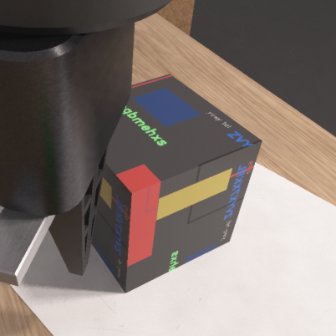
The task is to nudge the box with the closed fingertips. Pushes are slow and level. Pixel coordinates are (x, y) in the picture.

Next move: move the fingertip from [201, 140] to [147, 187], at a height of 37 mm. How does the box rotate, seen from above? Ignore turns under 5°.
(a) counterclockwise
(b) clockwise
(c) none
c
